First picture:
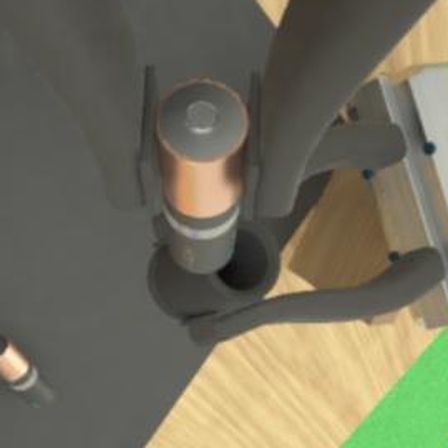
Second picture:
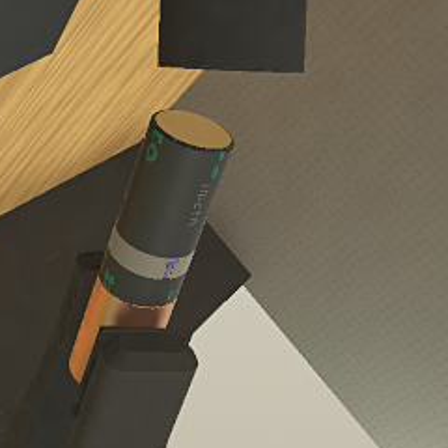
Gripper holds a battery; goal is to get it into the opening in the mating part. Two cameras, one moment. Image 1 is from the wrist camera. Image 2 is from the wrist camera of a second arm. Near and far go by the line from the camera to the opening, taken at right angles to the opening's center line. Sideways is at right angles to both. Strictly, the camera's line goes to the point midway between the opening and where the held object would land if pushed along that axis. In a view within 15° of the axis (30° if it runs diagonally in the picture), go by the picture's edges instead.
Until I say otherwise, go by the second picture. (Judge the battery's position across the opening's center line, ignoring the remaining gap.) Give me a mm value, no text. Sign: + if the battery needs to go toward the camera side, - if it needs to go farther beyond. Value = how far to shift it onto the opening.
14.4

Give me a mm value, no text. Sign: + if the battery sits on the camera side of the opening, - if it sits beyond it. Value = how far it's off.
-14.4

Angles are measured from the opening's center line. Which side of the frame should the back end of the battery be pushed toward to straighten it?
Right

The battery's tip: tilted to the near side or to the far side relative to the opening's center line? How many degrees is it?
20 degrees to the near side

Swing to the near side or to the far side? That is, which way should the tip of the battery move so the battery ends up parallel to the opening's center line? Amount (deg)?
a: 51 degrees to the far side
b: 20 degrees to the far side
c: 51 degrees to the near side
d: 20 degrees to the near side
b
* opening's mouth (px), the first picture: (243, 258)
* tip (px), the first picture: (201, 243)
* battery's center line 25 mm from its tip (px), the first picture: (201, 193)
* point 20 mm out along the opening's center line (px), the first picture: (286, 242)
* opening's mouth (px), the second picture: (231, 69)
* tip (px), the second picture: (193, 128)
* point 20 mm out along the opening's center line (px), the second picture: (225, 207)
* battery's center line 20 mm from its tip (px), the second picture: (157, 231)
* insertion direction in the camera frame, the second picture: [0.04, -1.00, 0.02]
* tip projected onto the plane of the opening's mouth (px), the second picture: (196, 69)
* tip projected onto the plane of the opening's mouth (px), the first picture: (184, 251)
